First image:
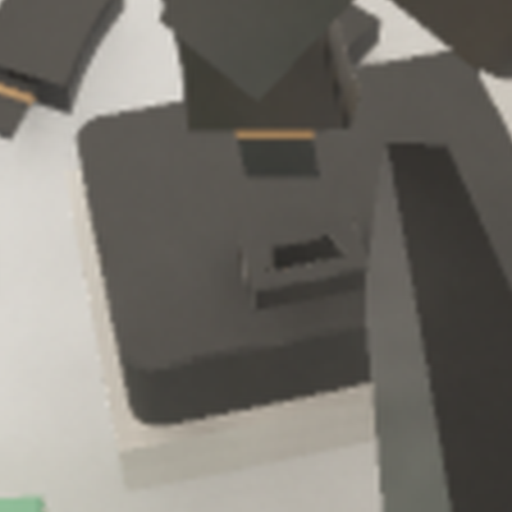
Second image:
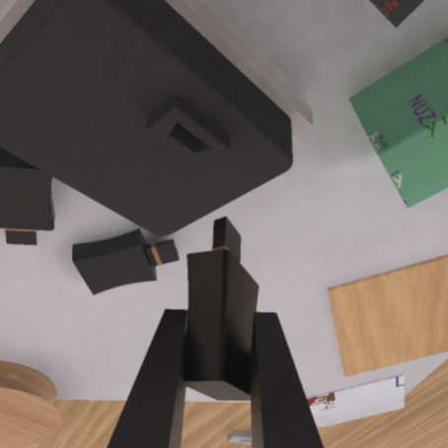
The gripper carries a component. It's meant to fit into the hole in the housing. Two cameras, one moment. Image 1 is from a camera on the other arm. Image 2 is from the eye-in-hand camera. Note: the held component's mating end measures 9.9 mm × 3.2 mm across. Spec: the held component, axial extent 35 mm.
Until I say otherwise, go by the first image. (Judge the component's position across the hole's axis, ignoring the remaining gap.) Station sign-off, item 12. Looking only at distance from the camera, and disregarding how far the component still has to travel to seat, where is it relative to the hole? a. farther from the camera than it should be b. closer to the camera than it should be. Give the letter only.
b
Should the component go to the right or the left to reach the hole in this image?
The right
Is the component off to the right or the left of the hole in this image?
The left
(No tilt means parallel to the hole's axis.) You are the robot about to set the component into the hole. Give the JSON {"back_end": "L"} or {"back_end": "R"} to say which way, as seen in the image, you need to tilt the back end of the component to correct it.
{"back_end": "R"}
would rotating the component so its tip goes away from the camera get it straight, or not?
yes
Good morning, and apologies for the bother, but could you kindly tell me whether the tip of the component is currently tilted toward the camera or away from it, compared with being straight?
Toward
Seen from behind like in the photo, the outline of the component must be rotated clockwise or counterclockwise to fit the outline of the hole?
counterclockwise
